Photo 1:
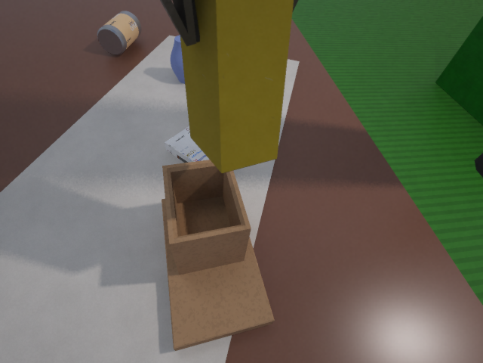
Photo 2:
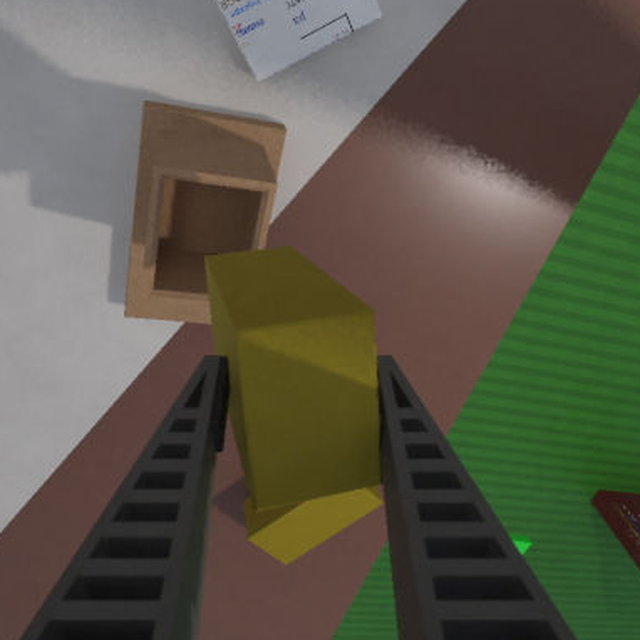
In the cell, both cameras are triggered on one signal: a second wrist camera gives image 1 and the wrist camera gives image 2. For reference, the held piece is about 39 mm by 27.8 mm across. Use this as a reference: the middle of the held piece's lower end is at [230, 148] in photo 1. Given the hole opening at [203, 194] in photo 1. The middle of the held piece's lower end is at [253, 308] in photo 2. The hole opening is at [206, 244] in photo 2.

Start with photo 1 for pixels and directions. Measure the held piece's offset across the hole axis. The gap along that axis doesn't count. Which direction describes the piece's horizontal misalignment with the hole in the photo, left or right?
Right
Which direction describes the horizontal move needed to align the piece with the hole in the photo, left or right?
Left
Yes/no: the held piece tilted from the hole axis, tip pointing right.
yes
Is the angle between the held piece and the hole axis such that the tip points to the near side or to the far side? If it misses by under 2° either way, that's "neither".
near side
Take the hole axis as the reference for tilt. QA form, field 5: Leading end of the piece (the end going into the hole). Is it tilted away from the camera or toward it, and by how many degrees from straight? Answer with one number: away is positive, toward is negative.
-17.4°
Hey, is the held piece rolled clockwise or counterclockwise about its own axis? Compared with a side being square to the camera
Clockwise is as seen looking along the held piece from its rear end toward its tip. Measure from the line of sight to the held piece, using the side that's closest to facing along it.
counterclockwise
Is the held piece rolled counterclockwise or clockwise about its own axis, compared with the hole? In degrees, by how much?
counterclockwise, 13.0°
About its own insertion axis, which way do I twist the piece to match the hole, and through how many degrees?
Clockwise, through 13.0 degrees.
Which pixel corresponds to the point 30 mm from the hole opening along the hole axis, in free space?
[201, 160]
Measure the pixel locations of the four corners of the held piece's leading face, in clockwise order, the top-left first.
[192, 138], [237, 129], [275, 159], [222, 173]
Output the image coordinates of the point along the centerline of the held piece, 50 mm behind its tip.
[229, 30]
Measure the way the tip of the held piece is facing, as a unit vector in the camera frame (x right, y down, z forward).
[-0.02, 0.83, 0.56]
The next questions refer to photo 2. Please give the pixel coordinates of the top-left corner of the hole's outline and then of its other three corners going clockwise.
[165, 179], [263, 193], [242, 300], [152, 292]
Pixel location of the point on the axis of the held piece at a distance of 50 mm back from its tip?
[285, 364]
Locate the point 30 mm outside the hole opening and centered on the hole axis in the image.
[208, 285]
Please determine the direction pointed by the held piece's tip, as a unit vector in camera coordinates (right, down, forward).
[-0.23, -0.19, 0.95]
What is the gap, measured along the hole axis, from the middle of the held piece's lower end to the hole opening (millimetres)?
38.3 mm
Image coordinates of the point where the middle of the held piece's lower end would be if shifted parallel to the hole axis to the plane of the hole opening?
[243, 254]
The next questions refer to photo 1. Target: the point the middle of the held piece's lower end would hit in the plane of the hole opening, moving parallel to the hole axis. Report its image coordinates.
[227, 194]
